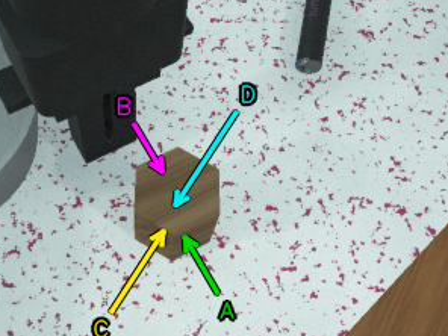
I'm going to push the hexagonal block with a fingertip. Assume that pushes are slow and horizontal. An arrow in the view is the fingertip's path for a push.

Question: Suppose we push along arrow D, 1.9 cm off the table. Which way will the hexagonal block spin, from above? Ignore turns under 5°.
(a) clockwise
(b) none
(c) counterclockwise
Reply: b
